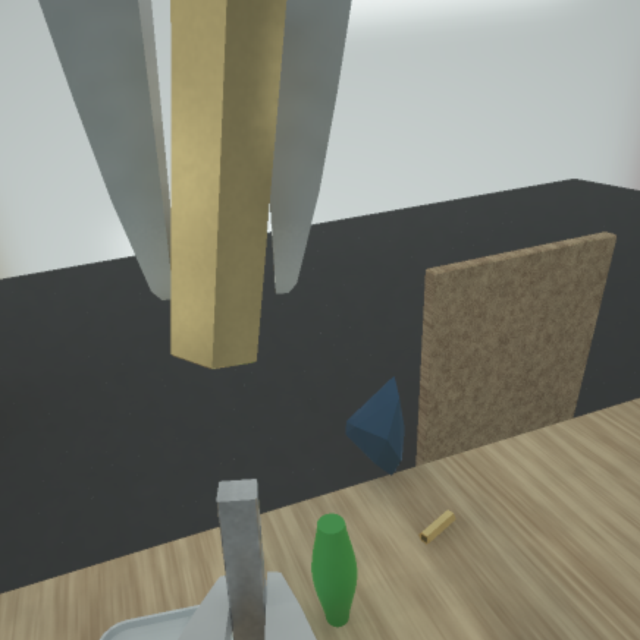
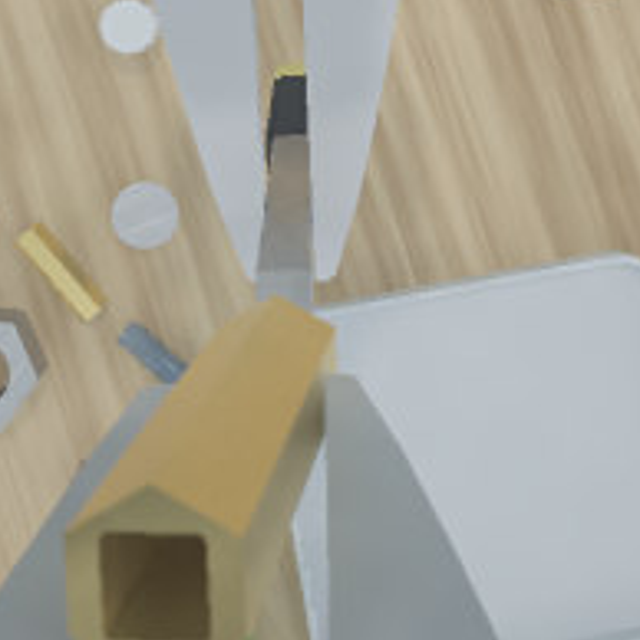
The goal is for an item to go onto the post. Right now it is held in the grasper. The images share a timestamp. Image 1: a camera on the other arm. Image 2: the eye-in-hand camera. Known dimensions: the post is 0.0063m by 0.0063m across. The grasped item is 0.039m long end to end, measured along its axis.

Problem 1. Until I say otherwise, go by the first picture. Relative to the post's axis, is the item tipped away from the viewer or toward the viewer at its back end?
toward
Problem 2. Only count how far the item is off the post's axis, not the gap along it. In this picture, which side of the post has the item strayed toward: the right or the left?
It has strayed toward the left.
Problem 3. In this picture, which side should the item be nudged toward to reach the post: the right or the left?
It should be nudged toward the right.
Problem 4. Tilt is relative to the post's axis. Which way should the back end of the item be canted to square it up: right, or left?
It should be canted left.
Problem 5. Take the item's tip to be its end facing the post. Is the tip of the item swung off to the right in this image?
No.
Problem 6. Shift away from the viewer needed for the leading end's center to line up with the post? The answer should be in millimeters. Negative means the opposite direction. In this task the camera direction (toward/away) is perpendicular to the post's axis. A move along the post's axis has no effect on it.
4.4
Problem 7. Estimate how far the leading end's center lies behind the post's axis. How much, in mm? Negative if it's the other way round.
-4.4
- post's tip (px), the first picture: [237, 490]
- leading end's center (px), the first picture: [216, 350]
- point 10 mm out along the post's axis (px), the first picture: [231, 434]
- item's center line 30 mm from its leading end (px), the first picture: [226, 98]
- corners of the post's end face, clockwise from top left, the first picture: [219, 481], [257, 478], [256, 499], [216, 502]
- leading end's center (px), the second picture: [279, 360]
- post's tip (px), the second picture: [284, 296]
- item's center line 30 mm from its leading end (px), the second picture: [195, 513]
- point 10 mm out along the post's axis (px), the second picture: [281, 335]
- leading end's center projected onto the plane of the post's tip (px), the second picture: [286, 259]
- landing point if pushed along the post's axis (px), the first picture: [232, 505]
